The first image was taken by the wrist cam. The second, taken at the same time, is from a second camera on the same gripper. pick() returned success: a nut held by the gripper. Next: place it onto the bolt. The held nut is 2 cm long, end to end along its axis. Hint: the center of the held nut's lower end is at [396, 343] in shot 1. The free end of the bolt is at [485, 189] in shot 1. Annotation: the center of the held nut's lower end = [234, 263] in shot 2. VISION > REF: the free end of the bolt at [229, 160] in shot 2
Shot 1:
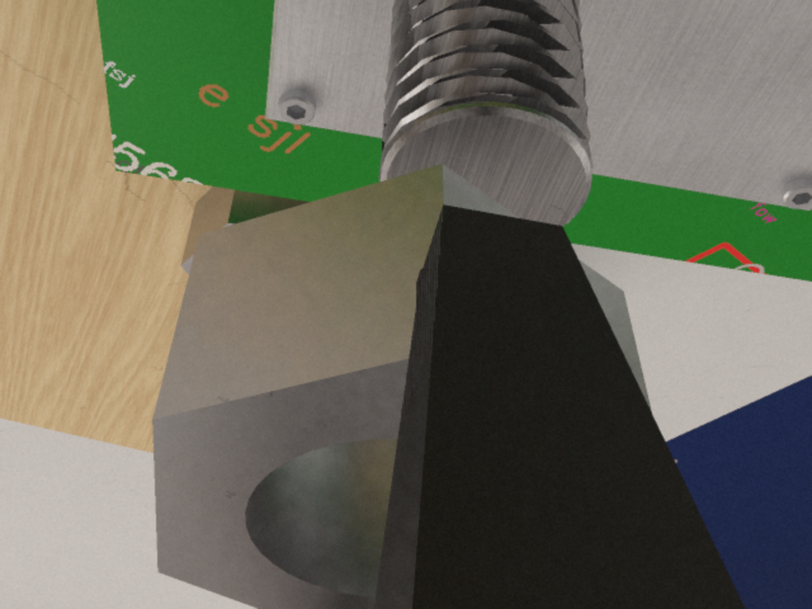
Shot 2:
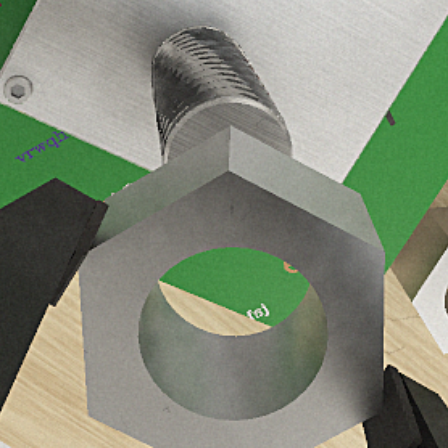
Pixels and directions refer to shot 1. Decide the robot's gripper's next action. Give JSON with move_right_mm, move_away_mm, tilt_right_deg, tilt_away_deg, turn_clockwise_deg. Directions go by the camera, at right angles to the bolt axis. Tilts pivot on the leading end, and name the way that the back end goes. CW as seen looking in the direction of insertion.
{"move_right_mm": 8.6, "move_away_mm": -0.8, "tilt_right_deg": -3, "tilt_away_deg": 10, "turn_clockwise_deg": 0}
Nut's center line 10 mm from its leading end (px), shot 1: [395, 425]
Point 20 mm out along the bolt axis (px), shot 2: [247, 214]
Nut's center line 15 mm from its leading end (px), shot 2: [233, 314]
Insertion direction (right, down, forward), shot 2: [-0.14, -0.28, 0.95]
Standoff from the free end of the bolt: 19.9 mm
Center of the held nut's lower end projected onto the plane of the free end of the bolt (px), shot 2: [218, 204]
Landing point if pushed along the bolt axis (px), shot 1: [406, 191]
